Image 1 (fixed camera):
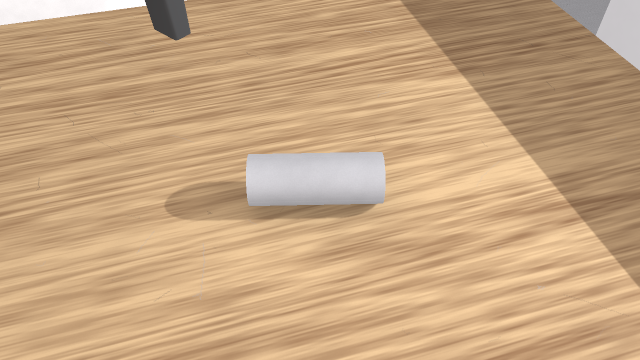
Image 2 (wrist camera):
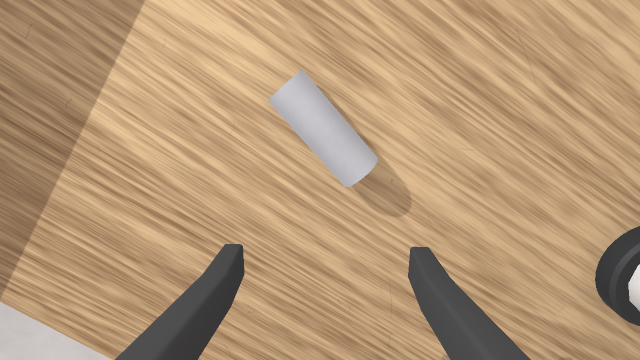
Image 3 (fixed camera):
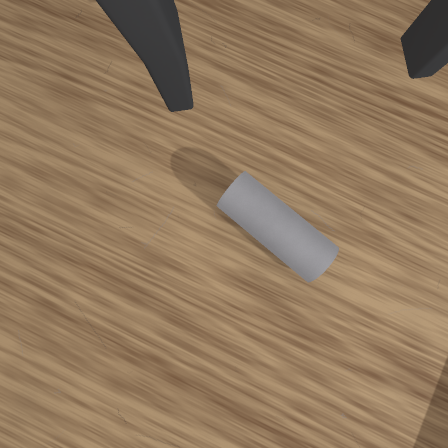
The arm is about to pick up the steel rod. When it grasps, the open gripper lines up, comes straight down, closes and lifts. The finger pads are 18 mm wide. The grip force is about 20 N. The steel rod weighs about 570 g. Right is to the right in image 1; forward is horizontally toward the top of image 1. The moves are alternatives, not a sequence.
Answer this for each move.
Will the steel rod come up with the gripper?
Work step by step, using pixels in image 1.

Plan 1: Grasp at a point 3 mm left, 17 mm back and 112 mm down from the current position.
Open fingertips: (205, 204) and (294, 137)
Their height above the table: 14 mm
Way in: clear.
The fingers overlap it by 20 mm from their tips.
They meet a corner or a slope.
That's too steep for friction to hold.
Answer: No

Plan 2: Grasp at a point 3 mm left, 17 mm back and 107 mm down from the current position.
Open fingertips: (204, 199) and (294, 132)
Their height above the table: 19 mm
Way in: clear.
The fingers overlap it by 15 mm from their tips.
They meet a corner or a slope.
That's too steep for friction to hold.
Answer: No
